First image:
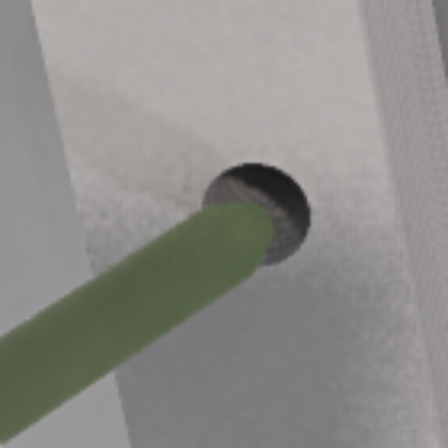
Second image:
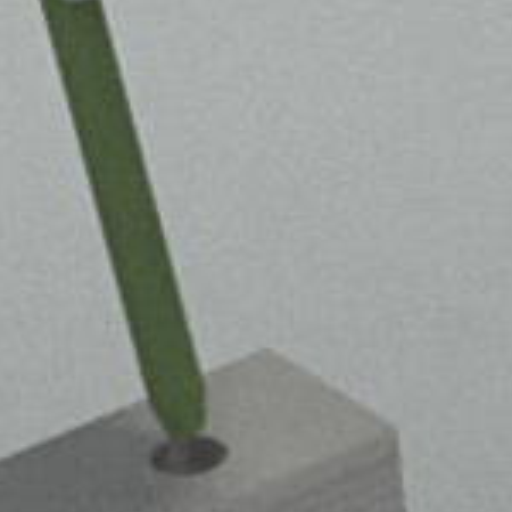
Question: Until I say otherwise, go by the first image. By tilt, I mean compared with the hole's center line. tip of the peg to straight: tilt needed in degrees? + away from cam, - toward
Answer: +10°
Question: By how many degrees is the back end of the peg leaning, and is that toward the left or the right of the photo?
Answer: 18°, toward the left.
